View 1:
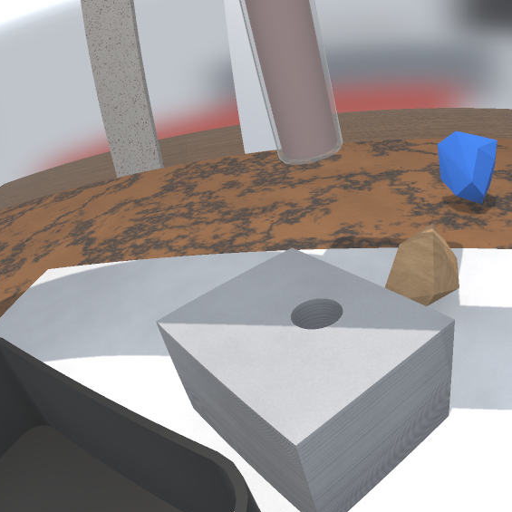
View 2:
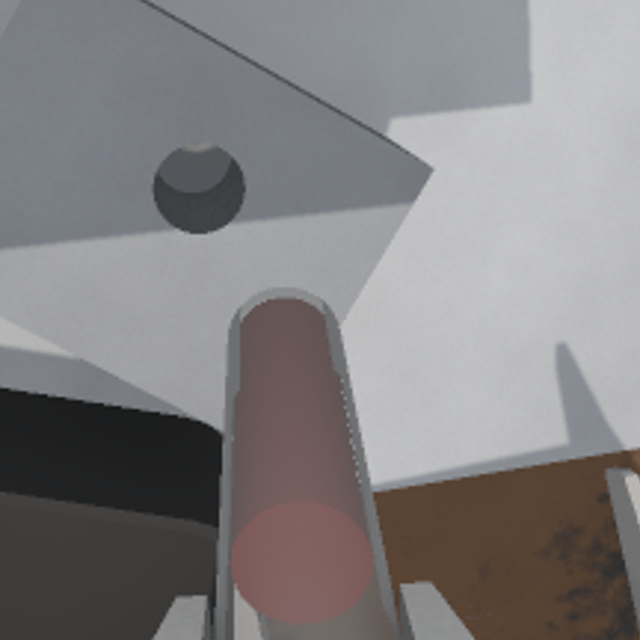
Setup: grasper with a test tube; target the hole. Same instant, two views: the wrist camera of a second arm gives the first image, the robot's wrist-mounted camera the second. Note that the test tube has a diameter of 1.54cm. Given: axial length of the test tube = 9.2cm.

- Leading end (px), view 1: (311,152)
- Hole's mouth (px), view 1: (316,313)
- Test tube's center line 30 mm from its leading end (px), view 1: (283,31)
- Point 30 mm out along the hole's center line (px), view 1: (303,227)
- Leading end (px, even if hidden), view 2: (284,336)
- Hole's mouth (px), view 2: (199,189)
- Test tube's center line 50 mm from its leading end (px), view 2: (300,556)
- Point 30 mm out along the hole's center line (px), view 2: (206,223)
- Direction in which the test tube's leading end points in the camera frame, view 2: [0.02, -0.29, 0.96]
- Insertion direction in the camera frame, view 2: [-0.06, -0.19, 0.98]
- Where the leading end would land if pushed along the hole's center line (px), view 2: (251,244)
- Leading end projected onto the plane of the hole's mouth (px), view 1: (335,336)

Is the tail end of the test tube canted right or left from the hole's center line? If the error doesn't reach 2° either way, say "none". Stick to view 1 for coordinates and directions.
Left

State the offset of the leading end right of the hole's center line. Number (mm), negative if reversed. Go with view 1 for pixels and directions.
4.6

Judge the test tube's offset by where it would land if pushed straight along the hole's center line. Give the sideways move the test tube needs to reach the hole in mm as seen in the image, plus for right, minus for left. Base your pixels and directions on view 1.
-4.6 mm

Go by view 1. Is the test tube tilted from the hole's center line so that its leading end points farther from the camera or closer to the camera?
Farther

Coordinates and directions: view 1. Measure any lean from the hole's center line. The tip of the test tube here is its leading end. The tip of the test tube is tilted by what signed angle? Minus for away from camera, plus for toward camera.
-4°

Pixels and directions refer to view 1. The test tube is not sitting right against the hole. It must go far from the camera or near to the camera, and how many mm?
Far from the camera, by 13.4 mm.

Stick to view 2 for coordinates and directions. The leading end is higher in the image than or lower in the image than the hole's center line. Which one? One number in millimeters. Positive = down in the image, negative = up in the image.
10.5
